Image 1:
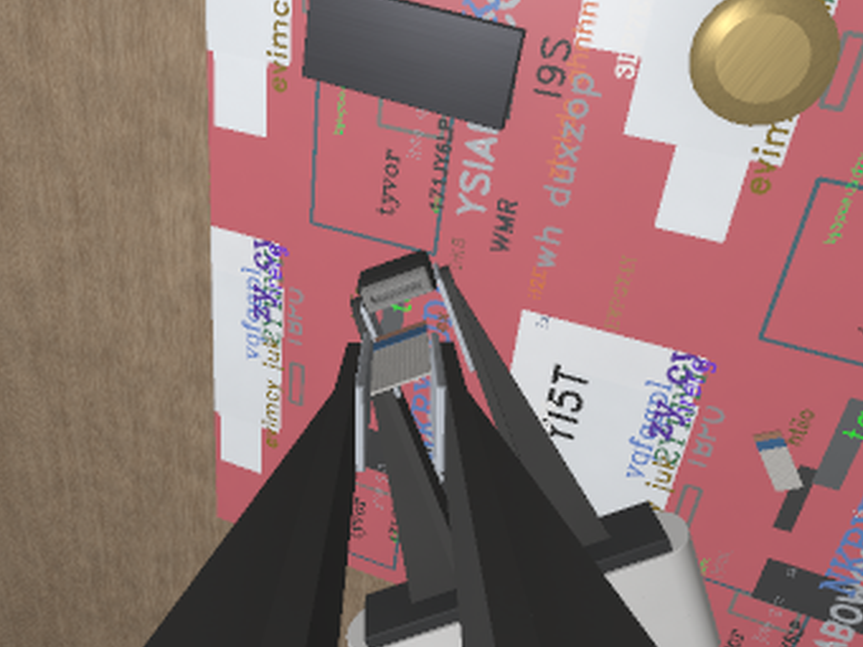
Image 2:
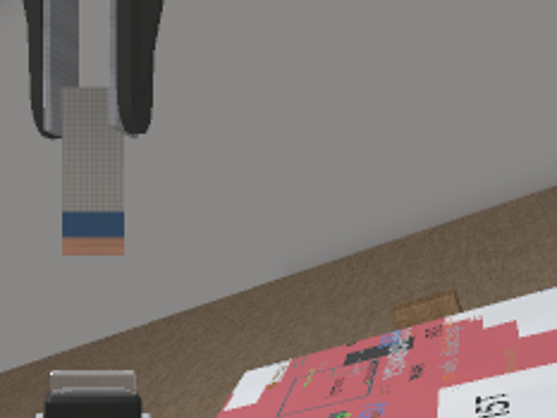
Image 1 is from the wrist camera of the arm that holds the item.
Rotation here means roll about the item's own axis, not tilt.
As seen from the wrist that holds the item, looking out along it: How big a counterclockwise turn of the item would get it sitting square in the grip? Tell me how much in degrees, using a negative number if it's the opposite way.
-20
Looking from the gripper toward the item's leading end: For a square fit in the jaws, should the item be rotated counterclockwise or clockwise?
Clockwise
